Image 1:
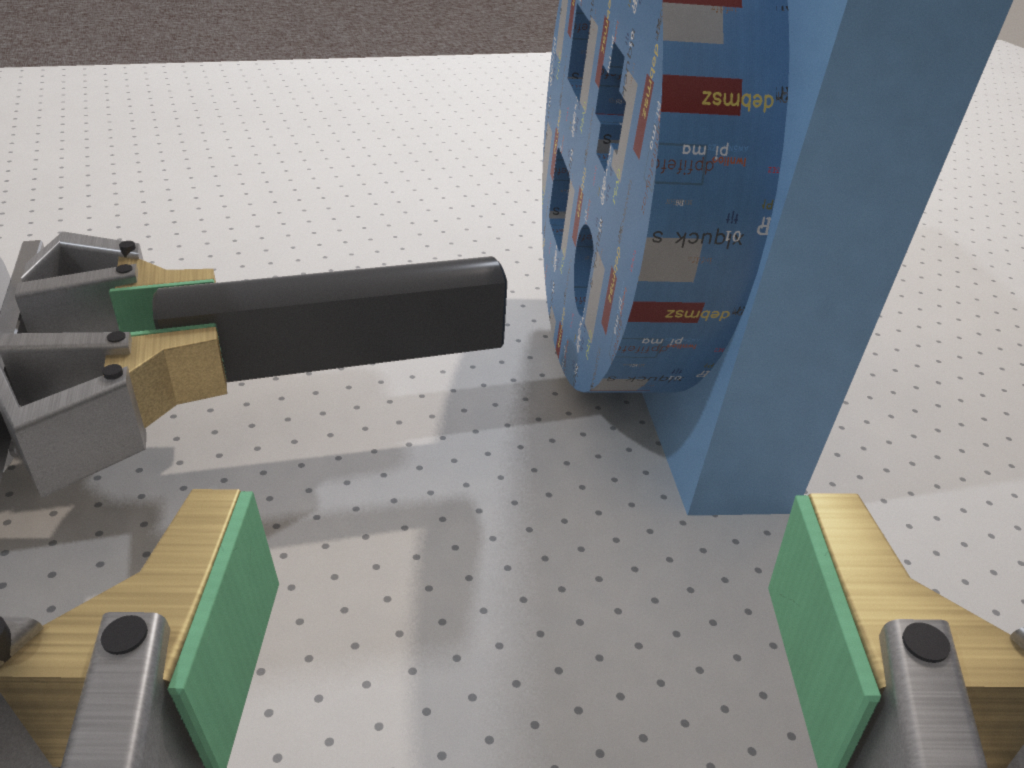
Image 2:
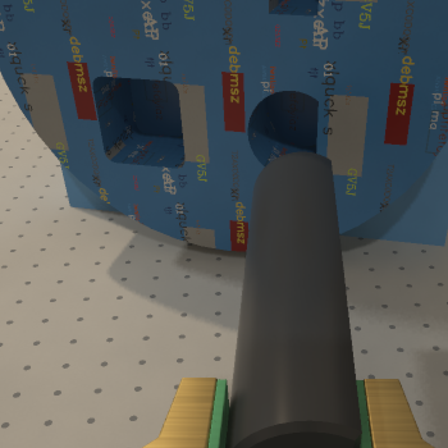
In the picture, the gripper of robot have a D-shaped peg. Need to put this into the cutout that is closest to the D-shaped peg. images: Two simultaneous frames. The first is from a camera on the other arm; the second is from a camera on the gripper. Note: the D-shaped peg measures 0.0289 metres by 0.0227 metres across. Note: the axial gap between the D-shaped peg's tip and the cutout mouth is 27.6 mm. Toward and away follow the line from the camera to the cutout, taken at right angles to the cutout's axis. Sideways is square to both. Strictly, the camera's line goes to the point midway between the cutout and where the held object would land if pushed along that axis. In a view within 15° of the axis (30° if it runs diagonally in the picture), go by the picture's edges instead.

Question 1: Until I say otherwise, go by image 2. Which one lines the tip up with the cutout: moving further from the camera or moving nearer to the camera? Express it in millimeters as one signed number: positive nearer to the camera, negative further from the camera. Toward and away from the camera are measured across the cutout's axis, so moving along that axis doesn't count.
3.5

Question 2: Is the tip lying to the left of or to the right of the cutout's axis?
right

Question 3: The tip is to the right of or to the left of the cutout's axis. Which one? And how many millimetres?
10.5 mm right

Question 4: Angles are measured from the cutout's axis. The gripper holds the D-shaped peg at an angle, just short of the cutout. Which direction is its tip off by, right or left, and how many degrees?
Left, 11 degrees

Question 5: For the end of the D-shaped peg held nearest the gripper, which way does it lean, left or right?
right

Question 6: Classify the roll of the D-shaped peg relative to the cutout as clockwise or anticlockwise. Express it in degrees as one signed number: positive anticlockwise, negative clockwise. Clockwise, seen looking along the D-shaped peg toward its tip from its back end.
0
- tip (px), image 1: (499, 301)
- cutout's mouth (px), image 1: (583, 270)
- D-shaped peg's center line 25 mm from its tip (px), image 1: (421, 310)
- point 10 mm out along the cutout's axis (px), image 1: (552, 270)
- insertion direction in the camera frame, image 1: [0.99, 0.00, 0.14]
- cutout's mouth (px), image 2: (291, 136)
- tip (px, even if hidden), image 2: (301, 195)
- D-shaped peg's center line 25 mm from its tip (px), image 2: (302, 241)
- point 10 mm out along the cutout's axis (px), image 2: (285, 147)
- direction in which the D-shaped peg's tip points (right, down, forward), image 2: [0.01, -0.63, 0.78]
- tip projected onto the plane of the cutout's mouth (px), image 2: (315, 158)
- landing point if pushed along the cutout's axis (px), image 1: (584, 303)
